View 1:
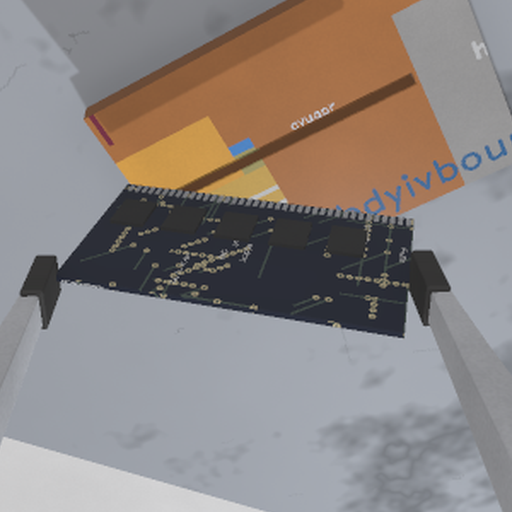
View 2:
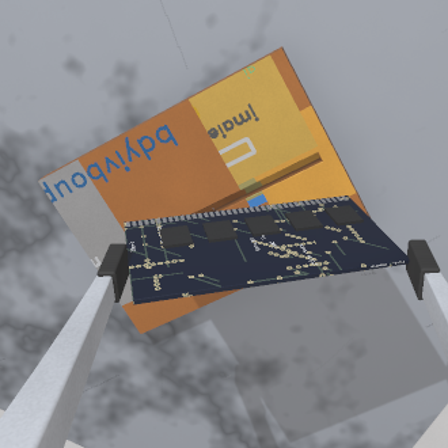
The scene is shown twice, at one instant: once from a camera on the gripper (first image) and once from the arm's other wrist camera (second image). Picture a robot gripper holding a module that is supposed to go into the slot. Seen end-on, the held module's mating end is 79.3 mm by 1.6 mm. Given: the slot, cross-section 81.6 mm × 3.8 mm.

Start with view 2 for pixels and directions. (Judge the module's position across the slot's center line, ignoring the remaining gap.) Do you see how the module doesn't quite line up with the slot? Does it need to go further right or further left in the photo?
It needs to go further left.
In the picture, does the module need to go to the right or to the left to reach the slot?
It needs to go to the left.
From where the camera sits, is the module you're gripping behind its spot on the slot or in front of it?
In front
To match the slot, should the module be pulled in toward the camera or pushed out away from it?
Pushed out
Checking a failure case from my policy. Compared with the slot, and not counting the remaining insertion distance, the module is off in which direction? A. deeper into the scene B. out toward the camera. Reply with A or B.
B
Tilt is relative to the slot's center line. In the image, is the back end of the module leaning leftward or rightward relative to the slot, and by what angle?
Rightward, 18.6°
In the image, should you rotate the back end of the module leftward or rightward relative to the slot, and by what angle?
Leftward, 18.6°
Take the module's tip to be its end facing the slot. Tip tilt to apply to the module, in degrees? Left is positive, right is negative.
-18.6°
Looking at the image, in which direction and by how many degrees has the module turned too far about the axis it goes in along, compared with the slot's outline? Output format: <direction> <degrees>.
clockwise 27.4
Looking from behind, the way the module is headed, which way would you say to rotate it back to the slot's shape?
Counterclockwise.
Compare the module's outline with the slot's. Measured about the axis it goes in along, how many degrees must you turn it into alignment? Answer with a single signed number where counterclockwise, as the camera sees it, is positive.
+27.4 degrees
